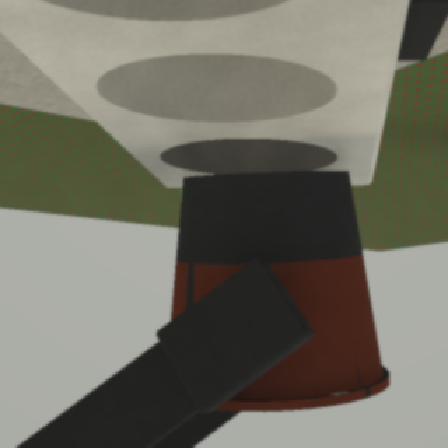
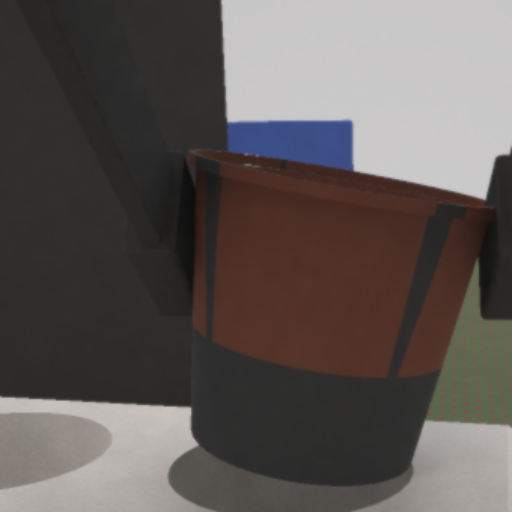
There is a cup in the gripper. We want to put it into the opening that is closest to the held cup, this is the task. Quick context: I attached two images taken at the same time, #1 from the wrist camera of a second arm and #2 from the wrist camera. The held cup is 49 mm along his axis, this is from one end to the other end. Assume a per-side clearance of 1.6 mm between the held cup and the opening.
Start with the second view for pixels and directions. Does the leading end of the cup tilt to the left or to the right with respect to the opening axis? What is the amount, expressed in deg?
9.4° left
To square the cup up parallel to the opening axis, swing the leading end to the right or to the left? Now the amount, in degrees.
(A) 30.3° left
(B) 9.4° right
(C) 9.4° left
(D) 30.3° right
B
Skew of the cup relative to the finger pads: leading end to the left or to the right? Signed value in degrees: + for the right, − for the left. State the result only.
-9.4
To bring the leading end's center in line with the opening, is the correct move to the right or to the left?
left
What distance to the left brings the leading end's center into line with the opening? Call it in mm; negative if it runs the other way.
2.0
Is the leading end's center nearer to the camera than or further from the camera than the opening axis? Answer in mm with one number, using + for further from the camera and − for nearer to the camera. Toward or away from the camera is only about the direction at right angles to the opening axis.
3.9
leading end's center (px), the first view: (266, 174)
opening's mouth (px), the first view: (248, 158)
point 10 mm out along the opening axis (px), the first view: (248, 198)
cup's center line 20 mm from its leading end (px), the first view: (269, 257)
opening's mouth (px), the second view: (292, 467)
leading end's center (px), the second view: (302, 439)
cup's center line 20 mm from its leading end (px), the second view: (320, 337)
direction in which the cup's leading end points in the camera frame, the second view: [-0.18, 0.96, 0.21]
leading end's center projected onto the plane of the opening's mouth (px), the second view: (302, 459)
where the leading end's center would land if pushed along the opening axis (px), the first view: (266, 159)
